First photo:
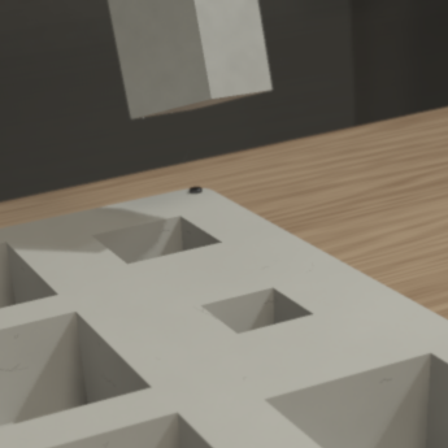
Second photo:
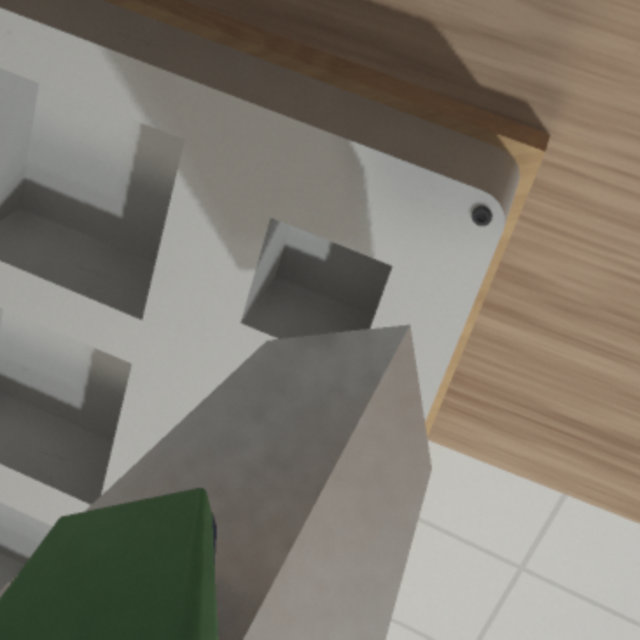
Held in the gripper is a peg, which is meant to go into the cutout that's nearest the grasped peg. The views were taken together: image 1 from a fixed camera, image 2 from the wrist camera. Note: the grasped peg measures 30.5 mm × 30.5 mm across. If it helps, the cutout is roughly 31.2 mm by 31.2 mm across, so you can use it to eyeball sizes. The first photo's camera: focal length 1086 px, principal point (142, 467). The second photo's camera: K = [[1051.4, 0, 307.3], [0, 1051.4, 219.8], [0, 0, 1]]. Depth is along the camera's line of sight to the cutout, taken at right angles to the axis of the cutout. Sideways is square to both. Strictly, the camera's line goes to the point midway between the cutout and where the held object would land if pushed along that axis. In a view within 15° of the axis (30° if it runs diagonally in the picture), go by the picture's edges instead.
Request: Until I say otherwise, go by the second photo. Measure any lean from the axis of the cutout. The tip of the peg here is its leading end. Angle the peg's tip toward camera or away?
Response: toward
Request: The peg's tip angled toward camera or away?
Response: away
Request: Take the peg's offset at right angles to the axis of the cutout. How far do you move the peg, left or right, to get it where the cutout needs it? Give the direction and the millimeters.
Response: 18.6 mm left
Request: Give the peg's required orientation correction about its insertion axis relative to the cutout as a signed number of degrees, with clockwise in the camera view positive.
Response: 29°
